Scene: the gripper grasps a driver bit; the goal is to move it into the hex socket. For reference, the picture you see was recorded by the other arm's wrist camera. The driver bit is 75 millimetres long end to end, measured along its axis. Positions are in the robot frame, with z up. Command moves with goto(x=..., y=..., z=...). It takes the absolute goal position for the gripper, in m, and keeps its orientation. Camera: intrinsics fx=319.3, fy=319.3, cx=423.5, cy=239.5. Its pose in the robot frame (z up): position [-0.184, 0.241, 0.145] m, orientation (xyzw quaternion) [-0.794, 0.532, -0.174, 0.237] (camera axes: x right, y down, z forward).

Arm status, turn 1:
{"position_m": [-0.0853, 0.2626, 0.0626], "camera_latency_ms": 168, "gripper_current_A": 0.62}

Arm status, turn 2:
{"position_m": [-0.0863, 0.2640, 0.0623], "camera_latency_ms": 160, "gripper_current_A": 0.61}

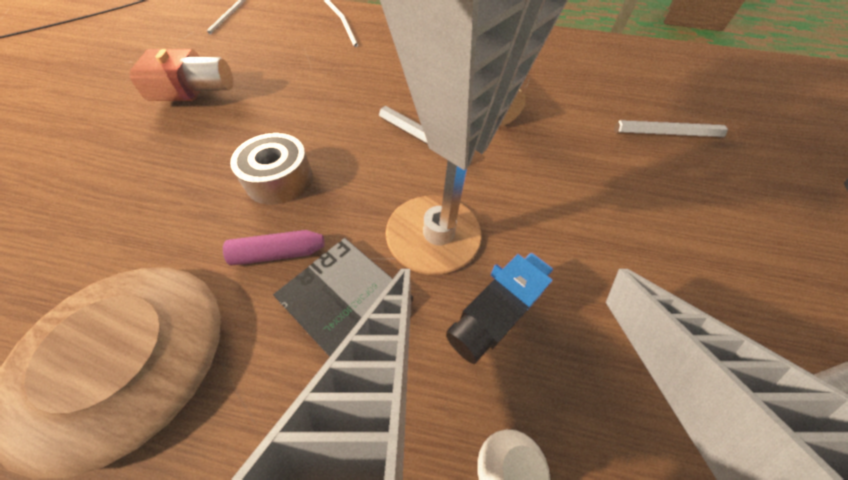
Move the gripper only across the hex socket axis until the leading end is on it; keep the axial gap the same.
goto(x=-0.0846, y=0.2684, z=0.0623)
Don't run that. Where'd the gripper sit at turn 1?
[-0.0853, 0.2626, 0.0626]
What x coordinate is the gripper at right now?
-0.0863
